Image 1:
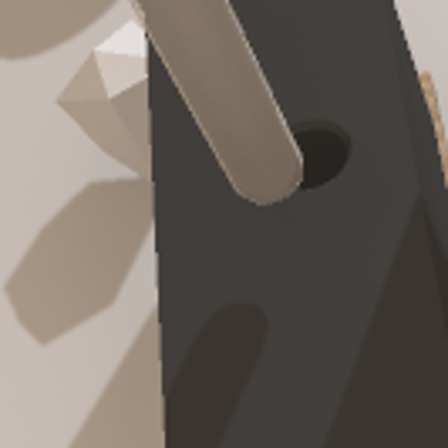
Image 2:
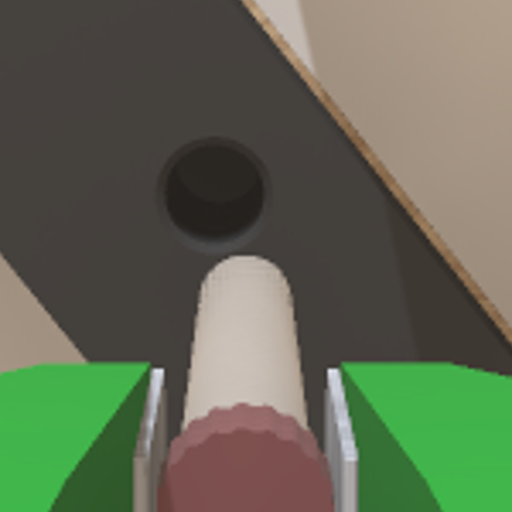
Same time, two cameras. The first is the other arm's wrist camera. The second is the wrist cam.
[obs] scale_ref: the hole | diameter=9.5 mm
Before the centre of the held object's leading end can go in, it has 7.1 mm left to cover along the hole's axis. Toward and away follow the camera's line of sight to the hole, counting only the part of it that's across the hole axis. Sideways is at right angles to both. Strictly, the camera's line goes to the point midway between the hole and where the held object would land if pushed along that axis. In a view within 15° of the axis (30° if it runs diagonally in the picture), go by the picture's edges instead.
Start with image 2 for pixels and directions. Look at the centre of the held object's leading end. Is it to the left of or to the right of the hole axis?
right
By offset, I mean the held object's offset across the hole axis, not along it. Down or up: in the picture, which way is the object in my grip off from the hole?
down
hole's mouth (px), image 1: (307, 154)
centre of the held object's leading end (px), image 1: (270, 177)
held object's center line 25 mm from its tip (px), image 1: (188, 18)
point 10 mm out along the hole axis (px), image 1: (282, 99)
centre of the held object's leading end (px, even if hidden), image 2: (245, 299)
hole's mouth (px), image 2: (214, 195)
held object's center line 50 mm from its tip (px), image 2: (245, 427)
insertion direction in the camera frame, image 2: [0.00, -0.10, 0.99]
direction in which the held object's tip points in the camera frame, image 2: [0.00, -0.10, 0.99]
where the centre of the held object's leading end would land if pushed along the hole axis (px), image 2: (245, 286)
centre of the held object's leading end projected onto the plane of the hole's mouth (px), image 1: (289, 214)
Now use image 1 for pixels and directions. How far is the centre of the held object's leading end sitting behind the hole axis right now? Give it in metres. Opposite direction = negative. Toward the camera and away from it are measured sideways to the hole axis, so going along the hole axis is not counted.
-0.0076
